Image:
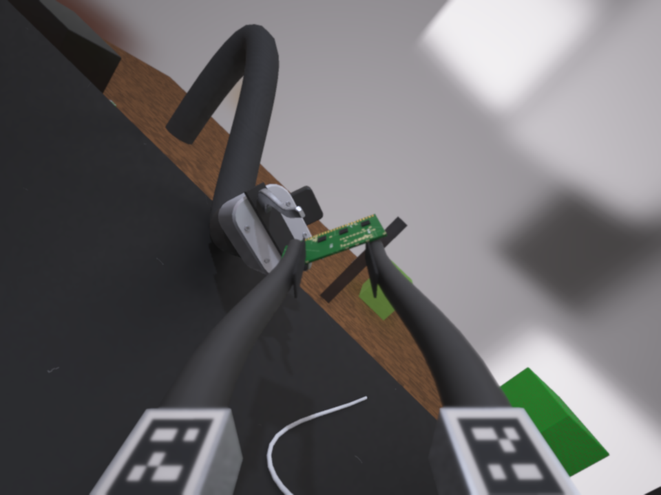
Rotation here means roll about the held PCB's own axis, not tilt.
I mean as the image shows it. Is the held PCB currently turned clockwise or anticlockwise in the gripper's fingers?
anticlockwise
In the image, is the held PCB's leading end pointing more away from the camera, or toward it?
away
